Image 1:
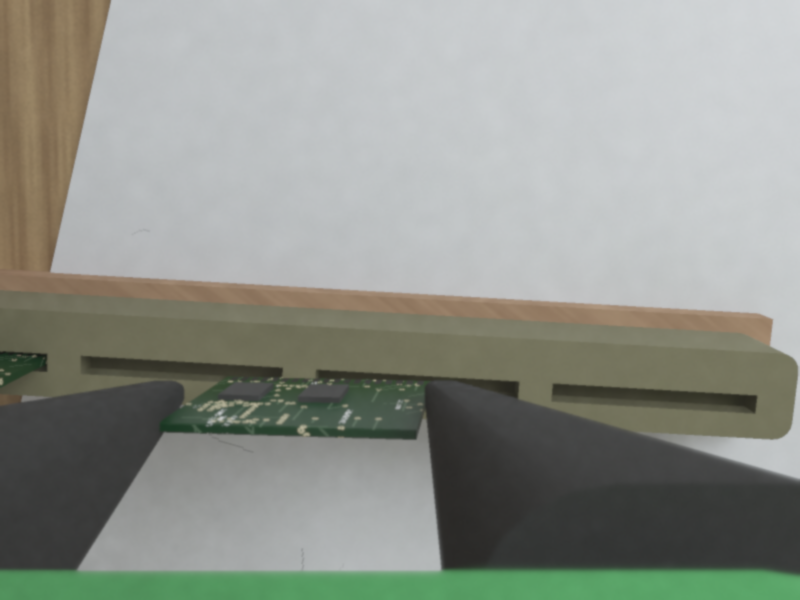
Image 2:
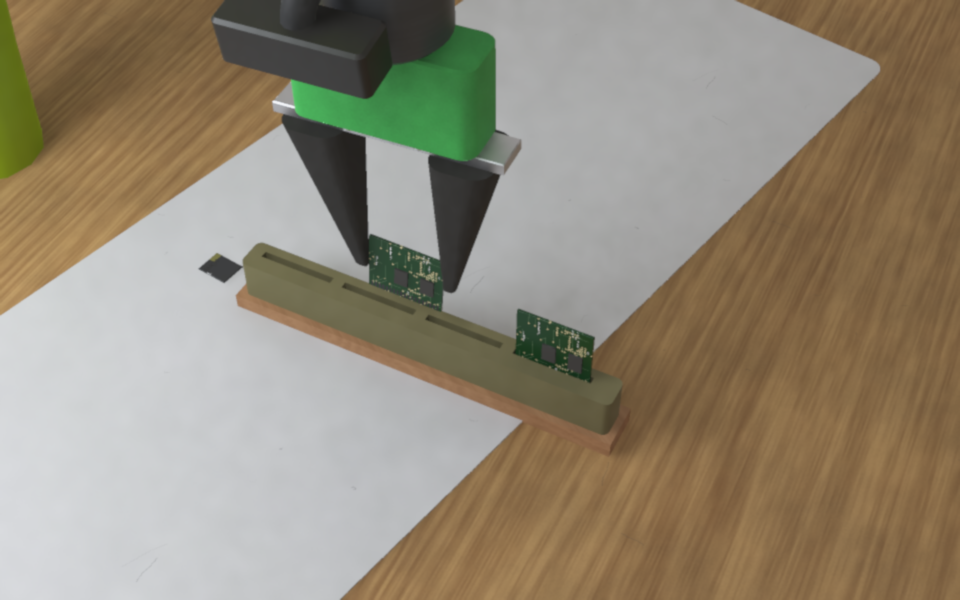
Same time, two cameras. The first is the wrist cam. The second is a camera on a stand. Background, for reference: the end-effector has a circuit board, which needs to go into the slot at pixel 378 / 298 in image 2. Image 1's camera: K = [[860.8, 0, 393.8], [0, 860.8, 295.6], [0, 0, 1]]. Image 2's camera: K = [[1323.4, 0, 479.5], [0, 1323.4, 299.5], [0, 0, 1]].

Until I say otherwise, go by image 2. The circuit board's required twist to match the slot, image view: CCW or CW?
CW
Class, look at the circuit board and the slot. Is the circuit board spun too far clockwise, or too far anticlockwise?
anticlockwise
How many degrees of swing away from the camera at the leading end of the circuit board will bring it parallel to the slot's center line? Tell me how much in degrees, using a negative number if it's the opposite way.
-4
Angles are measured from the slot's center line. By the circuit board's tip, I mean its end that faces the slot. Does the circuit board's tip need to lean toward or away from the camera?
It needs to lean toward the camera.
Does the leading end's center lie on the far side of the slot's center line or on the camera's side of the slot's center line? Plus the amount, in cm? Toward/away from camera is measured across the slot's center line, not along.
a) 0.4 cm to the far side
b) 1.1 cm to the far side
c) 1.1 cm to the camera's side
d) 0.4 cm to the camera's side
c
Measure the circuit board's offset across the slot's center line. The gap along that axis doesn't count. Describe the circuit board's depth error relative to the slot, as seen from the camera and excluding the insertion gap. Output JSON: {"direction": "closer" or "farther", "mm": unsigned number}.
{"direction": "closer", "mm": 11}
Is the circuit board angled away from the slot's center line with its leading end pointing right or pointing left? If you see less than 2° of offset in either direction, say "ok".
Left
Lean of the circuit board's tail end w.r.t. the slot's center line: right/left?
Right
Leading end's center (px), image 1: (328, 382)
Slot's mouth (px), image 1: (417, 384)
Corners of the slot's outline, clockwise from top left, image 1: (315, 369), (519, 381), (518, 399), (315, 388)
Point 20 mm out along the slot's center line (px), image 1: (417, 410)
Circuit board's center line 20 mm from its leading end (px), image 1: (307, 406)
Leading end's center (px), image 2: (405, 297)
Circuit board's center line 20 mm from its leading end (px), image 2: (406, 271)
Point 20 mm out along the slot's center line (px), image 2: (376, 271)
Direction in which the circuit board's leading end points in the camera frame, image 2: [-0.06, 0.63, 0.77]
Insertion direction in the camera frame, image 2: [0.00, 0.69, 0.73]
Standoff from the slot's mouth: 1.2 cm
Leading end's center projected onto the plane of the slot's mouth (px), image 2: (406, 312)
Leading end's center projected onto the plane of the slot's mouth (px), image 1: (333, 369)
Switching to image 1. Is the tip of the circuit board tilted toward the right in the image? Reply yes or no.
yes
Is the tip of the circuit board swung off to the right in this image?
Yes.
